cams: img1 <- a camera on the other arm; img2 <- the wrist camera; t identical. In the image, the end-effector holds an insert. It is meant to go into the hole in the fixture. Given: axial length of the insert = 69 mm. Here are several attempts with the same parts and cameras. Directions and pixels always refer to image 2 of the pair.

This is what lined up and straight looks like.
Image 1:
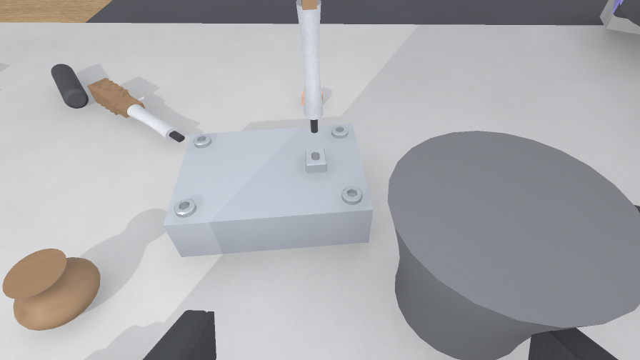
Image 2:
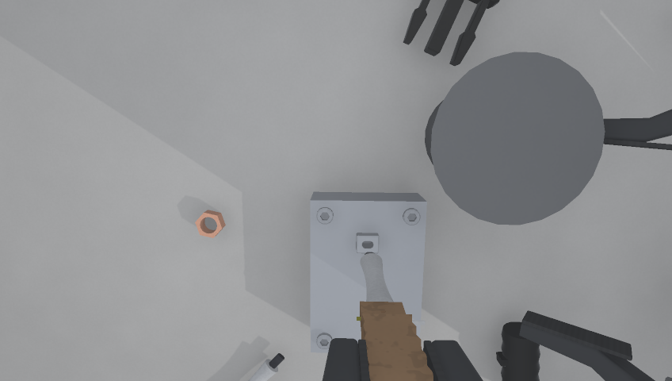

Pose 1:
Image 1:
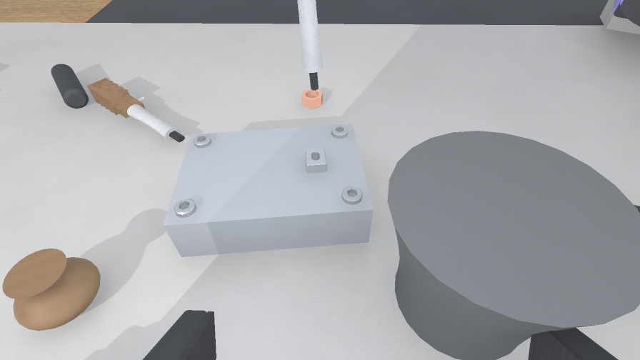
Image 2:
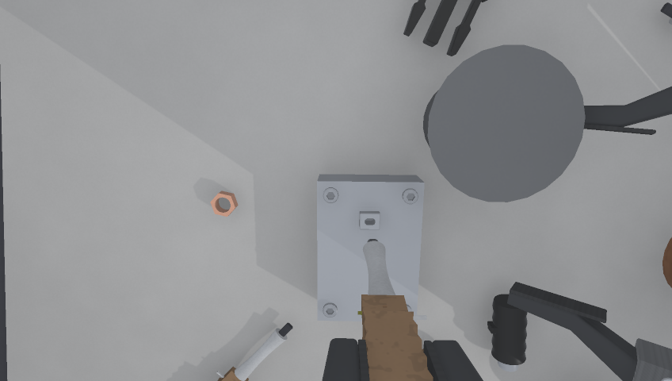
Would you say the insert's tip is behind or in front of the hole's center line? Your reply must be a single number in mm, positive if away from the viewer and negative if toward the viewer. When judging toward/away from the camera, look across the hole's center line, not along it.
-0.8
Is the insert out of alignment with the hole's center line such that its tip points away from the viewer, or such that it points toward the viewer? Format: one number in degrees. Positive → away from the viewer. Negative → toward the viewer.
-2
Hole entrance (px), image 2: [370, 222]
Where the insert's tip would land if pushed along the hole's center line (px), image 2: [367, 220]

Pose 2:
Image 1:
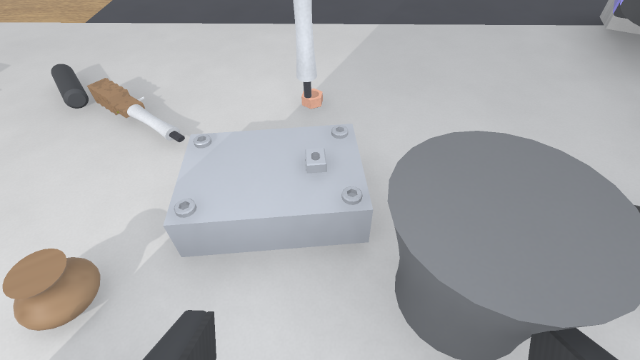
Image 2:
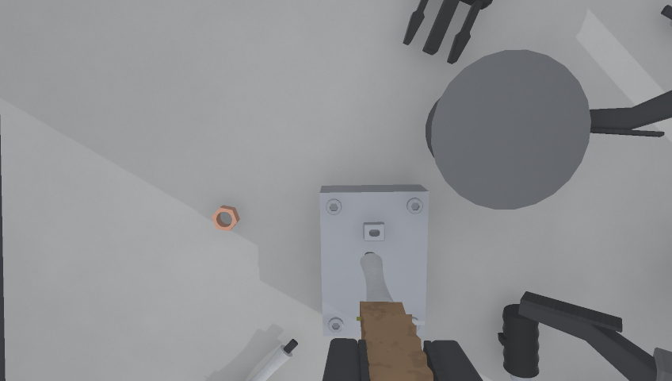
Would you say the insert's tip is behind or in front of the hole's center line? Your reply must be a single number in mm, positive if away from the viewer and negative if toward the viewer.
0.5
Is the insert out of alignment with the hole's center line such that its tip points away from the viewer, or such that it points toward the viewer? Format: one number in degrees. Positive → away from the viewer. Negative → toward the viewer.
0
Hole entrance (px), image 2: [374, 233]
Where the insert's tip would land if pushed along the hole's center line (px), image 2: [366, 236]
